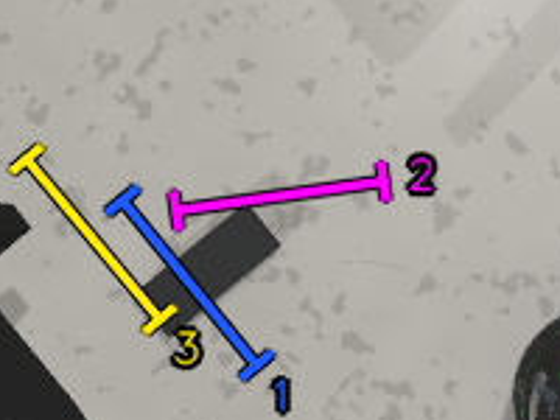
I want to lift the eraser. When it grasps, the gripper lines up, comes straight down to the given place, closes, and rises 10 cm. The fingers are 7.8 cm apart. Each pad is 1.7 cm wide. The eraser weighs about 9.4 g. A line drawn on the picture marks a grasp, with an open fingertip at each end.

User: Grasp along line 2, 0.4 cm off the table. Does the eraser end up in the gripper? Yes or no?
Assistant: No
